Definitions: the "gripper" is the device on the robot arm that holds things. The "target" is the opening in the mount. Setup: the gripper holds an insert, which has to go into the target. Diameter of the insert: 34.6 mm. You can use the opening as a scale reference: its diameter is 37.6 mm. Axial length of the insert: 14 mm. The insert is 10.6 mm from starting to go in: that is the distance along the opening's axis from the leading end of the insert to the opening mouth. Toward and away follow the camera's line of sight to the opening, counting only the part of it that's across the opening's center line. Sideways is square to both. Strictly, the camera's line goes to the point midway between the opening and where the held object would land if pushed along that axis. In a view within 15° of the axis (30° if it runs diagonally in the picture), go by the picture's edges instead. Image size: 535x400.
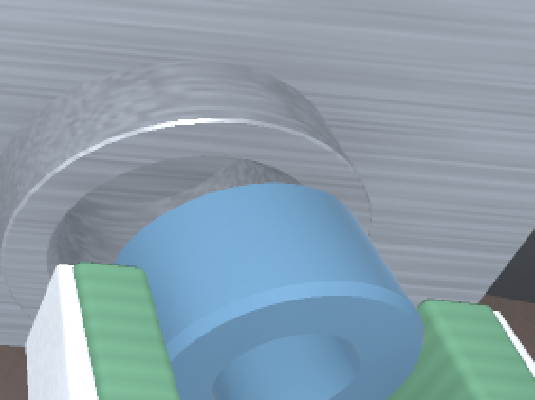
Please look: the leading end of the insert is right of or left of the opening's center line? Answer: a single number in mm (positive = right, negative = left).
+5.5
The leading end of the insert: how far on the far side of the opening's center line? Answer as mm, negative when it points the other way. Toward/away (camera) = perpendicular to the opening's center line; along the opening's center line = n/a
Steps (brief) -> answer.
Leading end at [232, 269], opening at [183, 251]
Gap along the axis ≈ 10.6 mm
Pushed straight in, it lands at [204, 201]
Its miss has a component of 42.3 px closer to the camera
Scale that way ≈ 4.34 px/mm
Offset = 42.3 / 4.34 = 9.7 mm
Answer: -9.7
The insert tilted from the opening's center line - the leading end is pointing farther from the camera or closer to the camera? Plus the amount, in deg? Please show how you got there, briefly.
If it were straight, the insert would be seen about 58° from end-on
It's seen about 61° from end-on
Its back end leans 61 - 58 = 3° farther from the camera, so its leading end points closer to the camera
Answer: Closer, 3°
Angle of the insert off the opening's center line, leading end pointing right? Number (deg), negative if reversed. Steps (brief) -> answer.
Leading end at [232, 269]
10 mm back along its center line: [269, 343]
If it were straight, that would be at [263, 343]
The difference has a component of 5.4 px right
At about 8.29 px/mm, that's 5.4 / 8.29 = 0.7 mm
Its back end leans asin(0.7 / 10) = 4° that way, so its leading end points left
Answer: -4
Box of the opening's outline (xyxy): [60, 165, 310, 325]
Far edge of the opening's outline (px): [211, 319]
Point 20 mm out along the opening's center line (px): [234, 388]
